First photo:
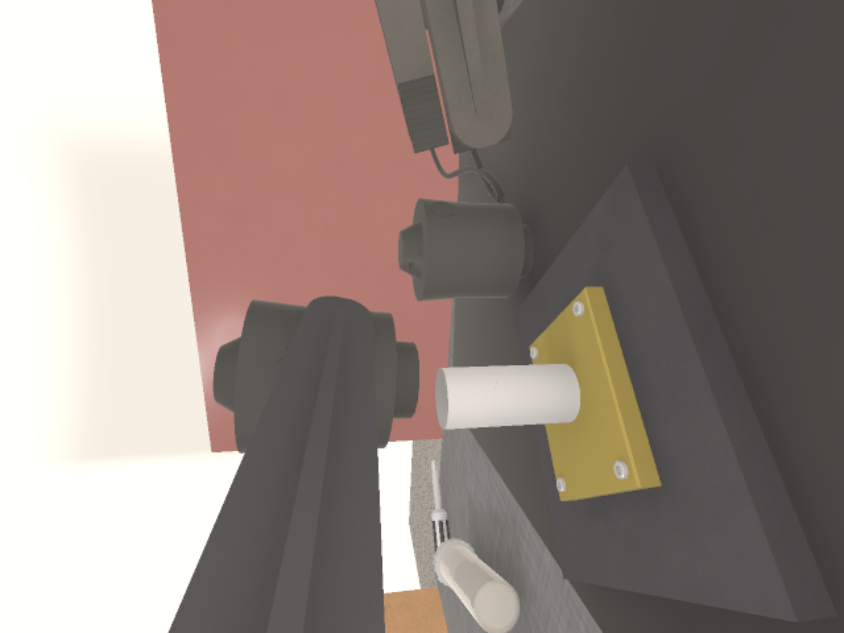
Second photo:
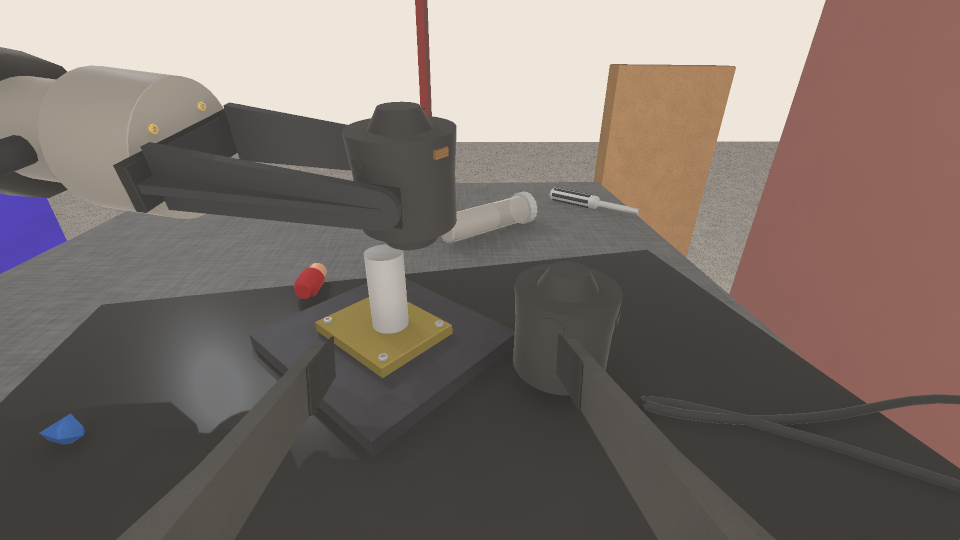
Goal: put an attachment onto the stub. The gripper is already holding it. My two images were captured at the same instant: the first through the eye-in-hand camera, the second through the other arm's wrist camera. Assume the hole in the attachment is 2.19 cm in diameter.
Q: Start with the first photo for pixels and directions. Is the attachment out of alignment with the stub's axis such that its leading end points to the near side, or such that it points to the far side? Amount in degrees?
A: far side, 3°
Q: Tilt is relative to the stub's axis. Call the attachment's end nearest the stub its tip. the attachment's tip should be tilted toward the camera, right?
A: yes
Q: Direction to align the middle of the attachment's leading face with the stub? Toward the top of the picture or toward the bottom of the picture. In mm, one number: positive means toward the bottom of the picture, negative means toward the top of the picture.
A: 7.1
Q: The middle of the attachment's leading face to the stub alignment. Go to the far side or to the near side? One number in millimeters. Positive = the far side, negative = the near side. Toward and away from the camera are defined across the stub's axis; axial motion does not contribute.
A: -13.9
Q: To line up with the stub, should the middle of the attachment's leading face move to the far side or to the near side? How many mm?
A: near side, 13.9 mm
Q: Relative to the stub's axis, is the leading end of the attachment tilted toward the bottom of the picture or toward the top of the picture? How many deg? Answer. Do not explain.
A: down, 4°
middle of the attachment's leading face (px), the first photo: (411,379)
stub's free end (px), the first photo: (441,398)
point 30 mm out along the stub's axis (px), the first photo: (354,402)
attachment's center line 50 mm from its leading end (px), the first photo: (273,375)
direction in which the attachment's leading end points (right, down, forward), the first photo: [0.97, 0.06, 0.22]
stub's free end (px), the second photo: (383,252)
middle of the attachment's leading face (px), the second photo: (411,237)
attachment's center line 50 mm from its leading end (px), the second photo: (402,145)
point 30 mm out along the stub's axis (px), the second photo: (378,199)
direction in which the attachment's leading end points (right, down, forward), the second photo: [0.00, 0.84, 0.54]
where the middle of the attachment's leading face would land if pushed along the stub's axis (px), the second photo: (412,251)
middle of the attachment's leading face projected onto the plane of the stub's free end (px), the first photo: (432,379)
